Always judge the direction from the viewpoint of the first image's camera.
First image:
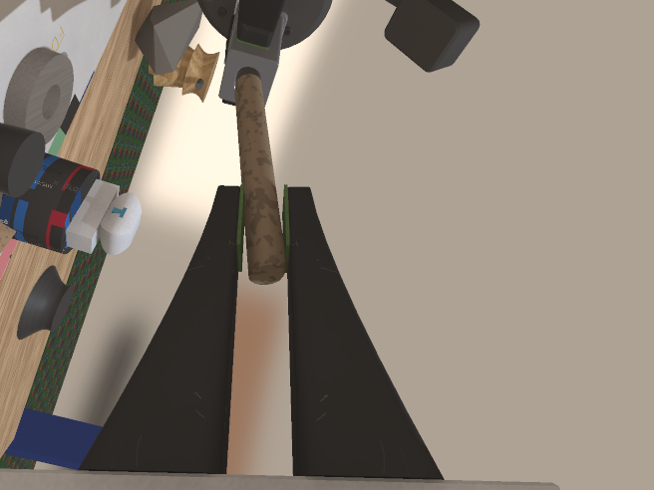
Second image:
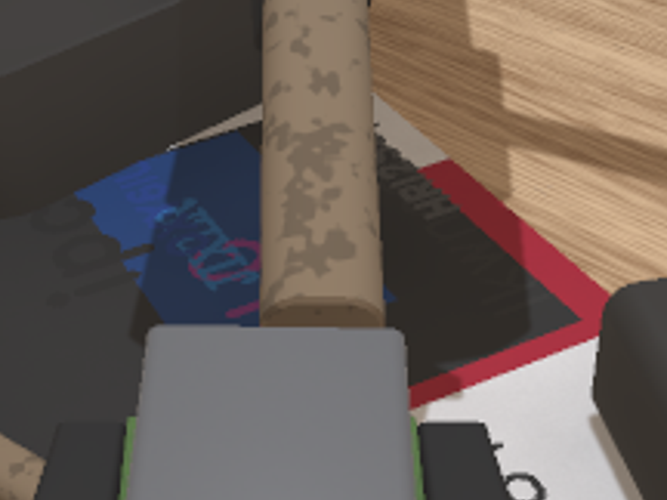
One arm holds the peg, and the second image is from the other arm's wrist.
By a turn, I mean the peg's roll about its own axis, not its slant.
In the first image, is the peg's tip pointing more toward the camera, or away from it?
Away

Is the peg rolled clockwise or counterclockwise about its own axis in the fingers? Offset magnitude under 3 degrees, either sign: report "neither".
Clockwise

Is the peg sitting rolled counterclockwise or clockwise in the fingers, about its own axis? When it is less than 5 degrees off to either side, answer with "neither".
Clockwise
